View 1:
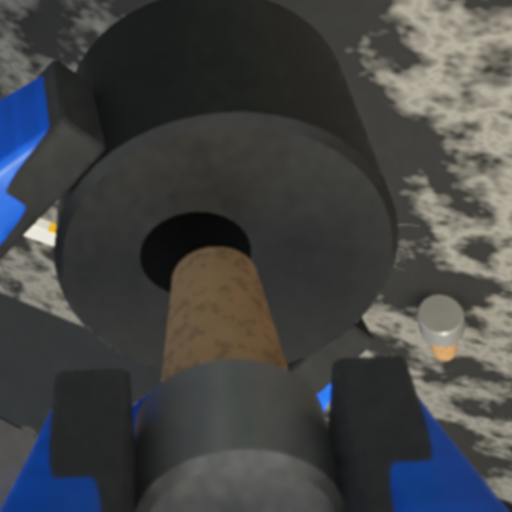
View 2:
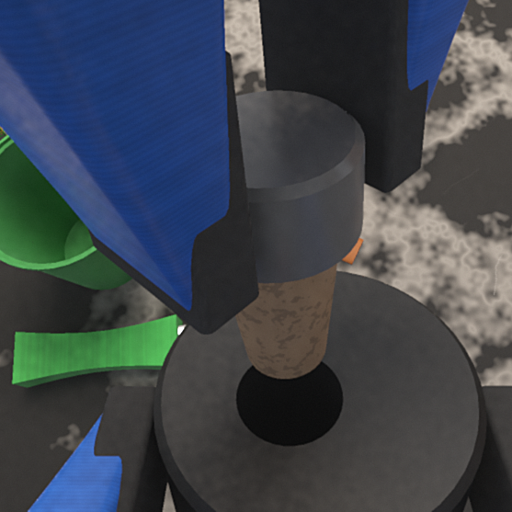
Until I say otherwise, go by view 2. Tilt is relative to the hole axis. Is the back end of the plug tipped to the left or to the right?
left
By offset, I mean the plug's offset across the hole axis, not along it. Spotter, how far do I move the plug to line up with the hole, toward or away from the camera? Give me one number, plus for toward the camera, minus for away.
+3 mm
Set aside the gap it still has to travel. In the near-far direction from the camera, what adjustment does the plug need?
Move it nearer the camera.
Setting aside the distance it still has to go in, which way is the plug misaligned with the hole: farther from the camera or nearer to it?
Farther
